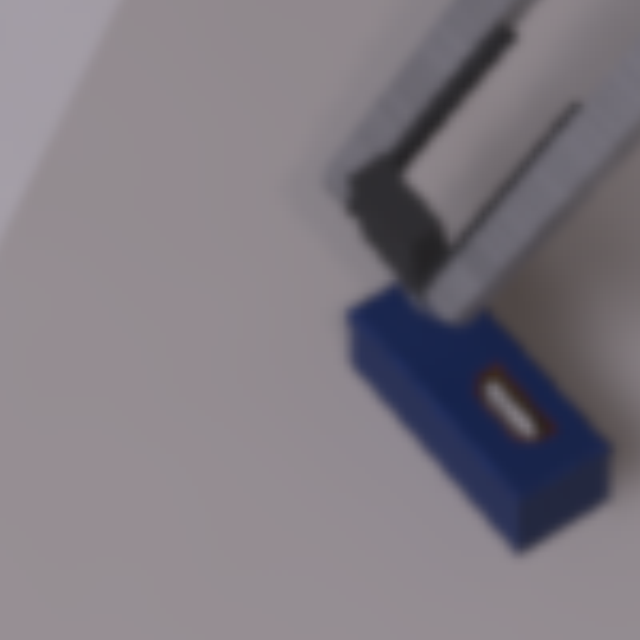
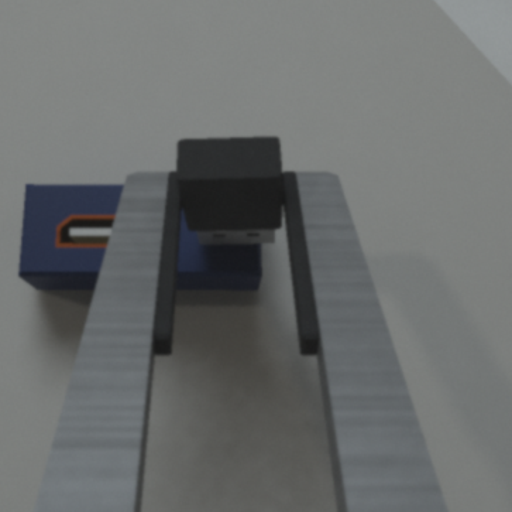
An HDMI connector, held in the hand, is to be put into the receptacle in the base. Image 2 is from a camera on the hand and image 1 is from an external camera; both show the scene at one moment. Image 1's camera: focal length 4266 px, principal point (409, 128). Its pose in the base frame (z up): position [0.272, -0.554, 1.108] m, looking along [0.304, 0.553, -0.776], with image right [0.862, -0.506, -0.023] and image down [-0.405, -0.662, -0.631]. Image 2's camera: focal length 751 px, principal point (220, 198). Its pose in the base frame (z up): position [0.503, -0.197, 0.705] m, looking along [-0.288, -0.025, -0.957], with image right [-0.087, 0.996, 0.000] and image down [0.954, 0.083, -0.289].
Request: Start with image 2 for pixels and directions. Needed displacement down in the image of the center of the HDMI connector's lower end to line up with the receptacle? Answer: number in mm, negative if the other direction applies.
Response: -1

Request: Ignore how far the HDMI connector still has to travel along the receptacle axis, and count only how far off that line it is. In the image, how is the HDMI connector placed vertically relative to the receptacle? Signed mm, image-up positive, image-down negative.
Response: -1 mm

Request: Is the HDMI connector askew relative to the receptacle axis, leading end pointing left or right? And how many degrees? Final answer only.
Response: Right, 4°

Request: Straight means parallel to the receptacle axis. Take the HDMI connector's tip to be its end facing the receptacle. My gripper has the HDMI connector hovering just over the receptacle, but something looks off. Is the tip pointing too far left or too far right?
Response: Too far right.

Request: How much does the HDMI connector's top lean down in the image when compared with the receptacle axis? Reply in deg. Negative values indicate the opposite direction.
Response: -10

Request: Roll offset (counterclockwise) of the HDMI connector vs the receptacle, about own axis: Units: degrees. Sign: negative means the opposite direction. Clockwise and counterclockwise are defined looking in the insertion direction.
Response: 0

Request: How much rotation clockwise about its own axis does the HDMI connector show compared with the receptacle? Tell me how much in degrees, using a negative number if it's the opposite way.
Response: 0

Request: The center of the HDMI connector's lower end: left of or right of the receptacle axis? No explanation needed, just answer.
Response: Right

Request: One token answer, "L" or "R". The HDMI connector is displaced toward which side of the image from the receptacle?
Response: R
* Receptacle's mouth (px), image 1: (511, 406)
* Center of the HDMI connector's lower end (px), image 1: (417, 286)
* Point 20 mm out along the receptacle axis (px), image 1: (510, 330)
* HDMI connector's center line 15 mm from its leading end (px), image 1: (405, 241)
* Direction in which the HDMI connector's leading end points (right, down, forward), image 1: [0.13, 0.50, 0.86]
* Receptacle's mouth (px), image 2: (98, 230)
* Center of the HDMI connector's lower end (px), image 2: (237, 233)
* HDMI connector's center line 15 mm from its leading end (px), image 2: (232, 197)
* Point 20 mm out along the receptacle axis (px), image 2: (79, 200)
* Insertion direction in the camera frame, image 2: [0.00, 0.29, 0.96]
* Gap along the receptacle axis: 2 mm
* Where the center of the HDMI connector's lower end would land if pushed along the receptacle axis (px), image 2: (236, 236)
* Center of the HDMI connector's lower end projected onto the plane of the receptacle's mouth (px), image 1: (417, 293)

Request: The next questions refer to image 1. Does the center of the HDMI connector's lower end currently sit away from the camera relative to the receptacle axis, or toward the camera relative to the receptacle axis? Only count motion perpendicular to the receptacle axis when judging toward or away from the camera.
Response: Away

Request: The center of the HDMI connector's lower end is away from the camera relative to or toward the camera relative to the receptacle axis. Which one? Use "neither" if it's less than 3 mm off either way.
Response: Away

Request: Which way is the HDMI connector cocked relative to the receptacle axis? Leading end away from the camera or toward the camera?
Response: Away
